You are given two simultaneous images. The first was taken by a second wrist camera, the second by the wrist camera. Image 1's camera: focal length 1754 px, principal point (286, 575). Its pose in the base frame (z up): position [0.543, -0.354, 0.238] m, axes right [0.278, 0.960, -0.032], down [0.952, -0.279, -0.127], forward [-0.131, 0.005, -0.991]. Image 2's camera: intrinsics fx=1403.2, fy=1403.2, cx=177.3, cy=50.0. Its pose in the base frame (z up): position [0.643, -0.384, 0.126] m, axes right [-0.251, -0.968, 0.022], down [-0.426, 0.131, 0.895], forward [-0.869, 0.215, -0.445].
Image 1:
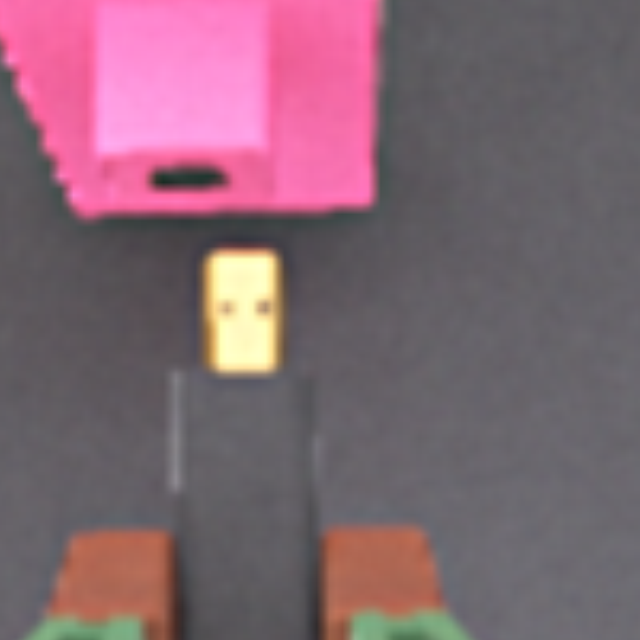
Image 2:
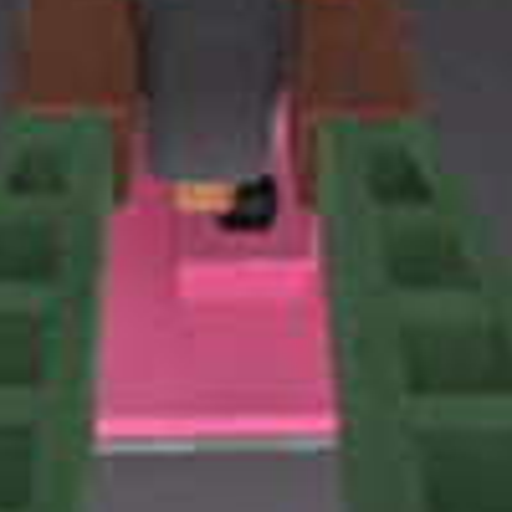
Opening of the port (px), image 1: (187, 177)
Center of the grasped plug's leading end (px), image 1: (243, 264)
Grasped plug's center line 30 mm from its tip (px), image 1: (248, 555)
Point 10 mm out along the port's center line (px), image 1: (189, 271)
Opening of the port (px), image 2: (245, 203)
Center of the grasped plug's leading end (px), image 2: (202, 183)
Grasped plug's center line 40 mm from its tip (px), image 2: (213, 31)
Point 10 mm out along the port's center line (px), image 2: (249, 175)
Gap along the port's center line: 9.6 mm
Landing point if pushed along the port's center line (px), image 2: (200, 210)
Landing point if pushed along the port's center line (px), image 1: (242, 173)
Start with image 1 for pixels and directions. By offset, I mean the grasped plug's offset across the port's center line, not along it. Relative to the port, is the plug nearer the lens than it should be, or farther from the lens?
Nearer
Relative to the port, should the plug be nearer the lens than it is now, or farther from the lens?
Farther
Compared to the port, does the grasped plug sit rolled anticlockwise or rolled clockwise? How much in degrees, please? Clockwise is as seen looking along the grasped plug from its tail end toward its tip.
Clockwise, 2°
